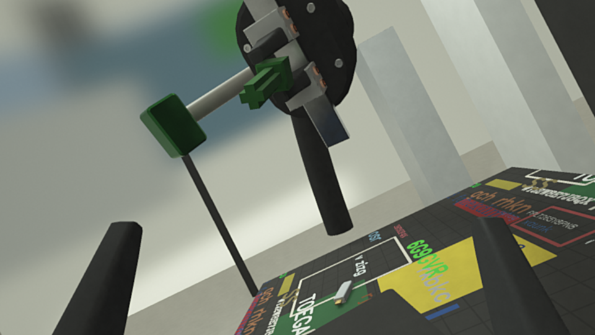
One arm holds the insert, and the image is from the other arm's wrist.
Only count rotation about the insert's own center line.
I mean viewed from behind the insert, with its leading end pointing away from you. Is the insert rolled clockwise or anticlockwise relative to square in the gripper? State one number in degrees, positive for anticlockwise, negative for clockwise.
18.9
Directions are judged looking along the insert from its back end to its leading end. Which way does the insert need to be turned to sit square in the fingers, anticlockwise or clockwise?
clockwise
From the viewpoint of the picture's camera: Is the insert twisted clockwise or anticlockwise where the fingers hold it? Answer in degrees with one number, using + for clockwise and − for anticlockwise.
18.9
